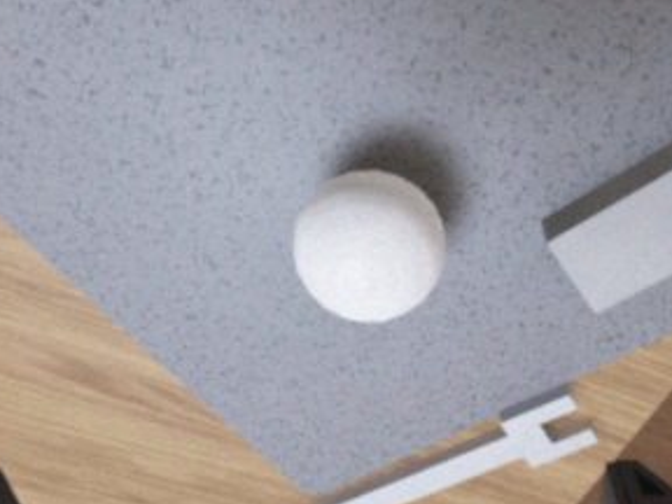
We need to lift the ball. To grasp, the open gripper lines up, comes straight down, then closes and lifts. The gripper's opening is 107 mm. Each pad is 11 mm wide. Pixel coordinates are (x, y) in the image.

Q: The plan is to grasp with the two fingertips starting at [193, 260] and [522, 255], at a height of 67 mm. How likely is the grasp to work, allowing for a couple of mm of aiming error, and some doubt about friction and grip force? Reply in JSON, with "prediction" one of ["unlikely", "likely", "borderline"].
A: {"prediction": "unlikely"}
